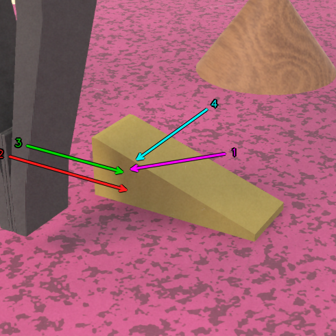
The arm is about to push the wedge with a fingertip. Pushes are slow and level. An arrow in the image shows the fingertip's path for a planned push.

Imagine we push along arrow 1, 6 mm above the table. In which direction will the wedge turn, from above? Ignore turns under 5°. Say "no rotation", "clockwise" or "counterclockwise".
counterclockwise

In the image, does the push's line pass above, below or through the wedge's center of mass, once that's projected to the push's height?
Above it

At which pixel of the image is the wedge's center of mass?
(167, 176)

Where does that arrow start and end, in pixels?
From (224, 153) to (131, 169)
